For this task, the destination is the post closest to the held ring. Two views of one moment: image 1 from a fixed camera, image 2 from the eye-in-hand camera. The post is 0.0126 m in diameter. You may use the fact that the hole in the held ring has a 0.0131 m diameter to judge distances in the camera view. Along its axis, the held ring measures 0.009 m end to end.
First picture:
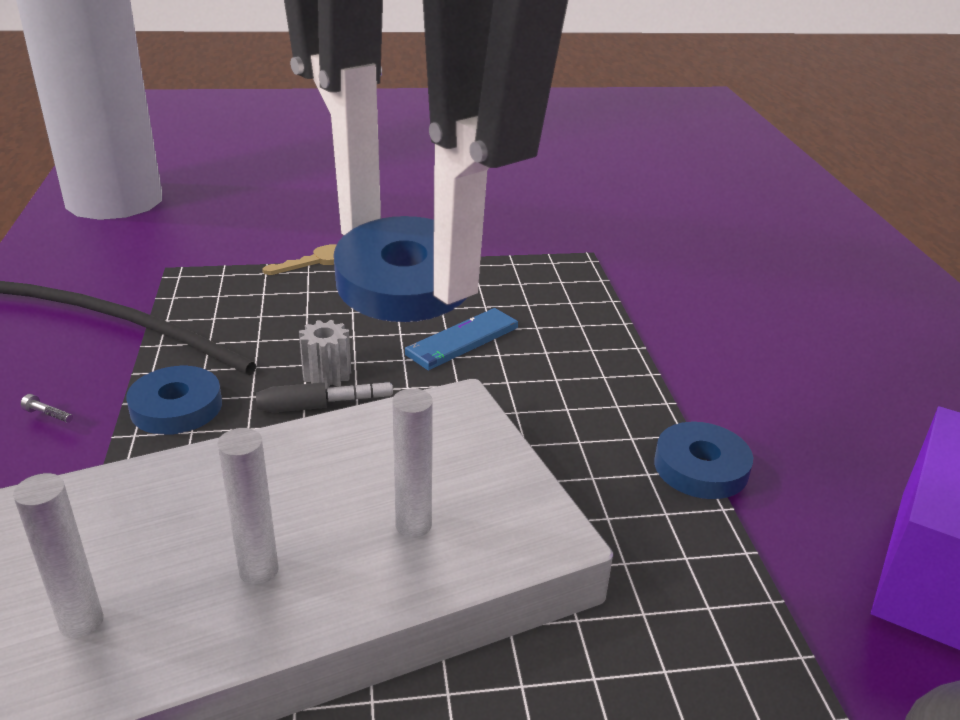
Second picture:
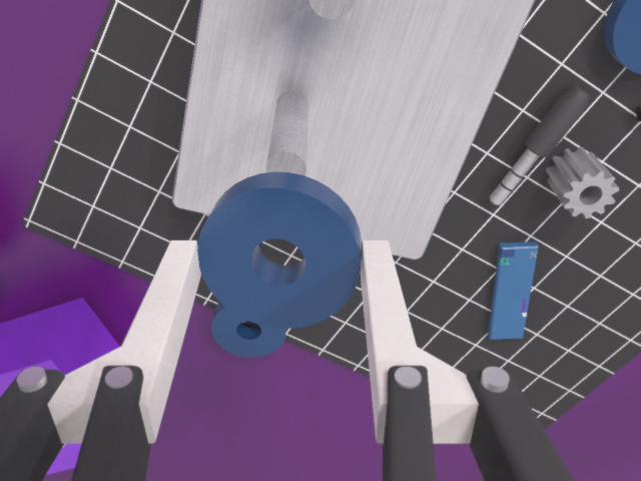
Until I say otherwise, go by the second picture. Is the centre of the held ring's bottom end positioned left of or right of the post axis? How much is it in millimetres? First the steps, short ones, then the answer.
Leading end at (283, 243), post at (286, 169)
Gap along the axis ≈ 42.5 mm
Pushed straight on, it lands at (290, 166)
Its miss has a component of 4.1 px right
Scale that way ≈ 3.2 px/mm
Offset = 4.1 / 3.2 = 1.3 mm
So: right, 1.3 mm
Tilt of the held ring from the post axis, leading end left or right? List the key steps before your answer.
Leading end at (283, 243)
10 mm back along its center line: (277, 264)
If it were straight, that would be at (281, 267)
The difference has a component of 4.3 px left
At about 4.2 px/mm, that's 4.3 / 4.2 = 1.0 mm
Its tail end leans asin(1.0 / 10) = 6° that way, so its leading end points right
So: right
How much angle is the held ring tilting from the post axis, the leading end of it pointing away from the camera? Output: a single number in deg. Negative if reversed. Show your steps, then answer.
If it were straight, the held ring would be seen about 35° from end-on
It's seen about 31° from end-on
Its tail end leans 35 - 31 = 4° closer to the camera, so its leading end points farther from the camera
So: +4
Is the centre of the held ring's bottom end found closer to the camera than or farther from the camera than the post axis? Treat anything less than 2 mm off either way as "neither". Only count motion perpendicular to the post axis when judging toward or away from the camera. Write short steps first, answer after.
The second picture: leading end at (283, 243), post at (286, 169)
The first picture: leading end at (404, 280), post at (412, 400)
Let g be the gap along the axis, d the offset away from the second picture's camera, and s the offset to the right in the second picture
s ≈ 1.3 mm
In the second picture it looks 18.4 mm out along the axis: 0.46 g + 0.89 d - 0.01 s = 18.4
In the first picture it looks 34.5 mm out along the axis: 0.8 g + 0.29 d + 0.52 s = 34.5
Solving: g = 42.8 mm, d = -1.4 mm
So: neither
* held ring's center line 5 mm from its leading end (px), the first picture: (404, 266)
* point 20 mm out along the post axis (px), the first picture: (412, 346)
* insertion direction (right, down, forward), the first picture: [-0.03, 0.83, 0.56]
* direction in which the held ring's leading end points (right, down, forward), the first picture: [-0.03, 0.76, 0.65]
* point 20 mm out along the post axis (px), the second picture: (282, 202)
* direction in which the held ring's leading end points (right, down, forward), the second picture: [0.09, -0.48, 0.87]
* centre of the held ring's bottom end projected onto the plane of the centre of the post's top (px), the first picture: (406, 399)
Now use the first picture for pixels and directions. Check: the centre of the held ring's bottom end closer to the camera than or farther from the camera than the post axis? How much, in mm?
farther, 0.4 mm
